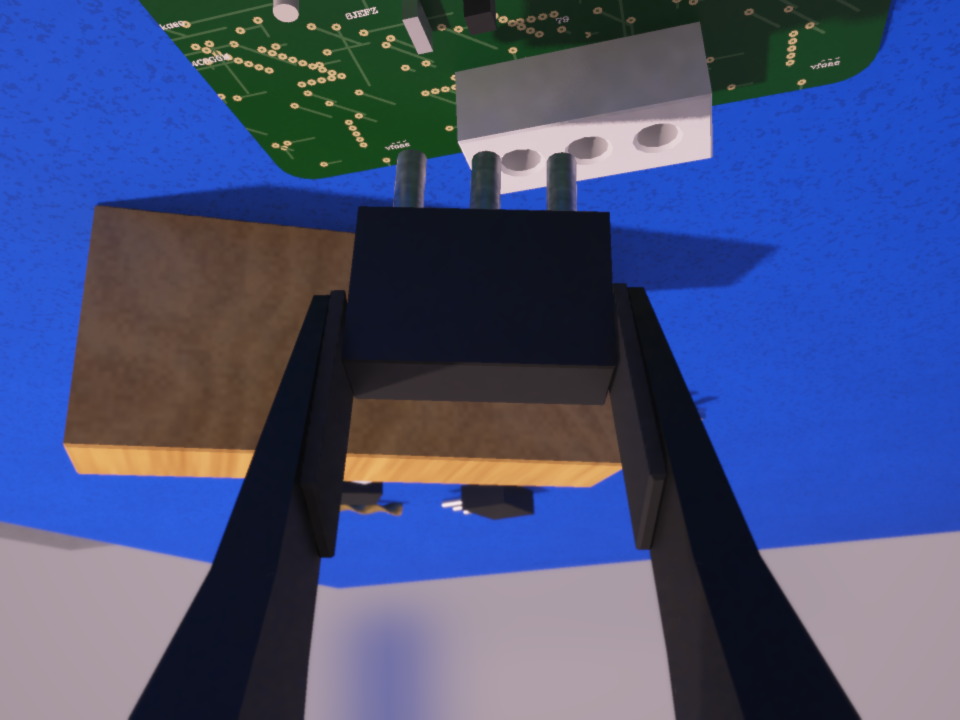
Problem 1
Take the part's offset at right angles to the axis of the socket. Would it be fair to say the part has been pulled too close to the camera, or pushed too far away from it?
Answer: pulled
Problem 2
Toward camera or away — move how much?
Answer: 12.1 mm away from the camera.
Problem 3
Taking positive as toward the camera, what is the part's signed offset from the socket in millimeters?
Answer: +12.1 mm
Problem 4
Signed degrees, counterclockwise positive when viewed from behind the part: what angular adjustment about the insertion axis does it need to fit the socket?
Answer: +13.7
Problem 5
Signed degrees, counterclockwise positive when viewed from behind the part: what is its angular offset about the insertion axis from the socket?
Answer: -13.7
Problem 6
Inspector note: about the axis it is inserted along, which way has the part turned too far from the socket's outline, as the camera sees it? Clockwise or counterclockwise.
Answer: clockwise
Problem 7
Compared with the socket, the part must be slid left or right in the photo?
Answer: Right
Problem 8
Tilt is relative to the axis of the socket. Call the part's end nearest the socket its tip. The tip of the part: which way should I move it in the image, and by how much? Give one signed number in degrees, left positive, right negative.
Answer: 3.8°
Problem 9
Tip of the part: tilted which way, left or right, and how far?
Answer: 3.8° to the right
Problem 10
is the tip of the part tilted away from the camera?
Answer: yes
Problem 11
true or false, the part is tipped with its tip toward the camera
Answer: false
